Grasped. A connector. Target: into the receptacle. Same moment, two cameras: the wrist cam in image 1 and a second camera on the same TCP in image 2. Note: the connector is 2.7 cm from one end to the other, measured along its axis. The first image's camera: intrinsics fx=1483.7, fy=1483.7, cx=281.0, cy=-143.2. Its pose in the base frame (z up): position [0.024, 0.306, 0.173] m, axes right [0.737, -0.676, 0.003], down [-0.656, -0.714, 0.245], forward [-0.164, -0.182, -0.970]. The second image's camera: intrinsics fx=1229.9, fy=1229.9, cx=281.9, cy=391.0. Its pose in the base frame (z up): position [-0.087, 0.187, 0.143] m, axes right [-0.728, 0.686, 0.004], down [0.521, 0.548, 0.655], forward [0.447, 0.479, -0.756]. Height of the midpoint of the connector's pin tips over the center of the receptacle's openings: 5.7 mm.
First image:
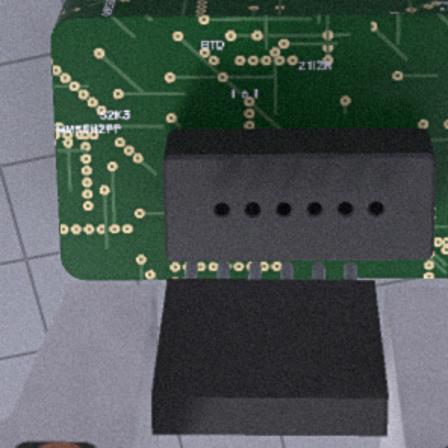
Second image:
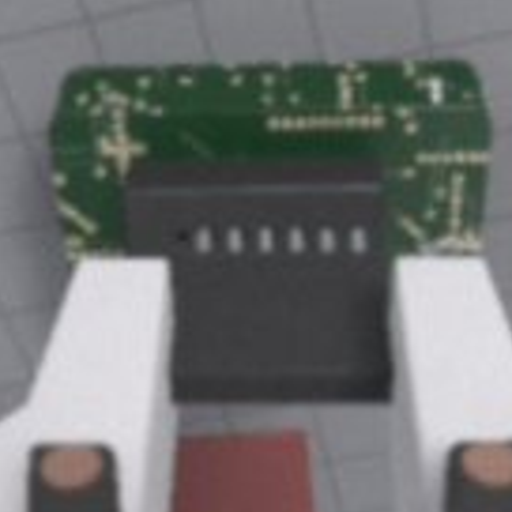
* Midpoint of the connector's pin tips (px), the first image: x=271, y=266
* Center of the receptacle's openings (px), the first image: x=299, y=209
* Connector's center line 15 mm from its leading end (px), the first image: x=270, y=343
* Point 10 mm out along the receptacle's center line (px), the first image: x=300, y=253
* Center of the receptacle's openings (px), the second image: x=254, y=236
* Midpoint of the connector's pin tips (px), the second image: x=280, y=234
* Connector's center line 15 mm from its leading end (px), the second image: x=281, y=314
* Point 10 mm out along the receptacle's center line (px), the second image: x=253, y=286
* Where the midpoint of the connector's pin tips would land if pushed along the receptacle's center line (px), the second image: x=280, y=207
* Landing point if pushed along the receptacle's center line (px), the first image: x=271, y=241
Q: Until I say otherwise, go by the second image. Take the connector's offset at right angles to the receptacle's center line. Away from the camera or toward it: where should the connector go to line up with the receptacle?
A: Away from it
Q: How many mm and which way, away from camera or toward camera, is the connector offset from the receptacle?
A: 4.1 mm toward the camera.
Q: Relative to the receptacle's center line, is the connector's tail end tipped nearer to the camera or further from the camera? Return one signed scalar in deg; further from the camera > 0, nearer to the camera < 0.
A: 0
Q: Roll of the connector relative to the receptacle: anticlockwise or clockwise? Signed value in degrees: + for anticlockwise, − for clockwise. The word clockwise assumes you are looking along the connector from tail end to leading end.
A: -1
